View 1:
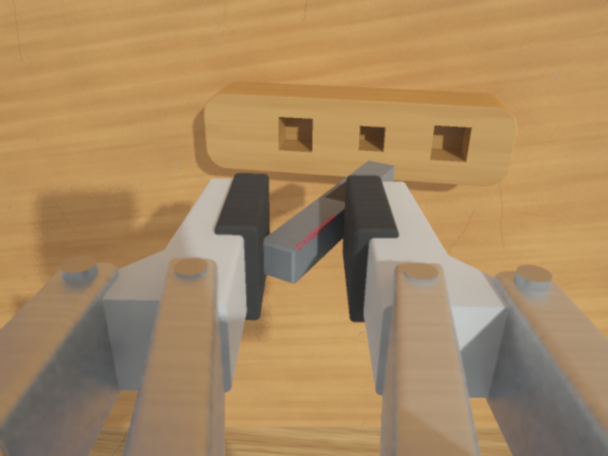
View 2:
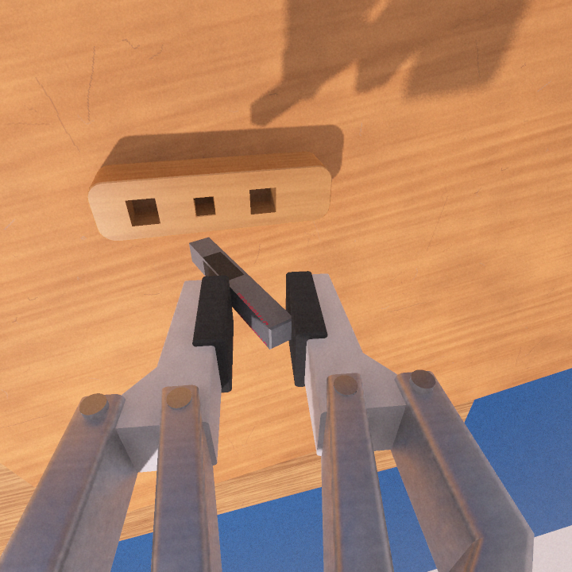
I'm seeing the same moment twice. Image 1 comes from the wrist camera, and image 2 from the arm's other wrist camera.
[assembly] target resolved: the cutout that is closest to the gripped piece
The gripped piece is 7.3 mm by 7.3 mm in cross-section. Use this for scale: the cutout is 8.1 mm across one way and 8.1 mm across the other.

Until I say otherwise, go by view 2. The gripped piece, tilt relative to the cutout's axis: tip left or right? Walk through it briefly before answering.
Tip at [199, 248]
50 mm back along its center line: [279, 331]
If it were straight, that would be at [209, 353]
The difference has a component of 72.3 px right
At about 4.07 px/mm, that's 72.3 / 4.07 = 17.8 mm
Its rear end leans asin(17.8 / 50) = 21° that way, so its tip points left
So: left
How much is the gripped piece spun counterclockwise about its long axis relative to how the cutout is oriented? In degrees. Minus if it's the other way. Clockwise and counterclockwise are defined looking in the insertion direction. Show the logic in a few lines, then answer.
Across its tip, its midline runs from [191, 251] to [208, 246]
Matched to the cutout, that would run from [191, 251] to [208, 246]
So it's rolled about 0°
So: 0
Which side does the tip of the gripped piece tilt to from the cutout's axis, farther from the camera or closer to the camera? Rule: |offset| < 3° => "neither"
neither
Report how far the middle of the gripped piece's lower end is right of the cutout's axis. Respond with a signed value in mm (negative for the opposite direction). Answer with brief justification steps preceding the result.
Tip at [199, 248], cutout at [205, 206]
Gap along the axis ≈ 33.1 mm
Pushed straight in, it lands at [196, 208]
Its miss has a component of 9.0 px left
Scale that way ≈ 2.45 px/mm
Offset = 9.0 / 2.45 = 3.7 mm
So: -3.7
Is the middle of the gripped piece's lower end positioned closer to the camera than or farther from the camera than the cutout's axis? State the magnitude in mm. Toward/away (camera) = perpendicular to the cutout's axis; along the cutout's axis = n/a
farther, 0.5 mm
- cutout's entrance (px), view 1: [371, 139]
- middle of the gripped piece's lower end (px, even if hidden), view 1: [381, 175]
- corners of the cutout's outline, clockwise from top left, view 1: [359, 126], [385, 127], [383, 152], [358, 150]
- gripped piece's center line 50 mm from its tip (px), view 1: [280, 260]
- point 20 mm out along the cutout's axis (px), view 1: [369, 159]
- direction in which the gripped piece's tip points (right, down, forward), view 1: [0.49, -0.39, 0.78]
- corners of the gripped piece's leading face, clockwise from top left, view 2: [189, 243], [207, 237], [209, 253], [192, 259]
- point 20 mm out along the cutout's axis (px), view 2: [208, 228]
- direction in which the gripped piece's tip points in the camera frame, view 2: [-0.56, -0.49, 0.67]
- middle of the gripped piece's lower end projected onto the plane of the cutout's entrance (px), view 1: [383, 138]
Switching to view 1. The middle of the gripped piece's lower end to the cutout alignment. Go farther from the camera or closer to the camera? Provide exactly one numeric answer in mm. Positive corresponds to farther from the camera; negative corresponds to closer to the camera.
0.5
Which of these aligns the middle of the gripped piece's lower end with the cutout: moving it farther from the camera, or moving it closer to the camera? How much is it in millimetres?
farther, 0.5 mm
